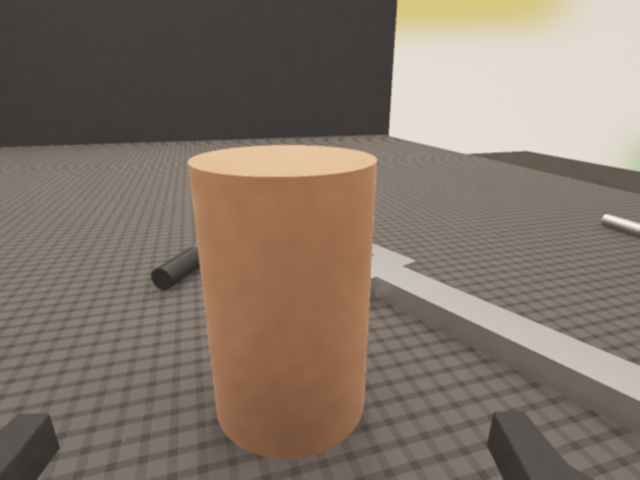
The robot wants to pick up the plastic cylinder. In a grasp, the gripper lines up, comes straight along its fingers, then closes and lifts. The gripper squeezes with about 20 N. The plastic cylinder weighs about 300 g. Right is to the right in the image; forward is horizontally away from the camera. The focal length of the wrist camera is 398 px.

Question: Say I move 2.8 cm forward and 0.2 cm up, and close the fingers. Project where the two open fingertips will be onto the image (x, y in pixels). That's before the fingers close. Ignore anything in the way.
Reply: (112, 350) and (454, 349)

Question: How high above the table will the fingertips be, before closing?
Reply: 5.4 cm

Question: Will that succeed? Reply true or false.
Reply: false

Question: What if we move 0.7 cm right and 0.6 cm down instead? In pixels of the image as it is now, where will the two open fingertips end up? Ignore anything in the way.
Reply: (92, 450) and (517, 447)

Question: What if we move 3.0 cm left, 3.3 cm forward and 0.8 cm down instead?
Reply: (30, 366) and (350, 364)

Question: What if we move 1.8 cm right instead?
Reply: (134, 431) and (568, 429)

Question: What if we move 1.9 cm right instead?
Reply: (138, 431) and (572, 429)

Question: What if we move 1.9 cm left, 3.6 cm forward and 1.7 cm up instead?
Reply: (51, 291) and (386, 290)
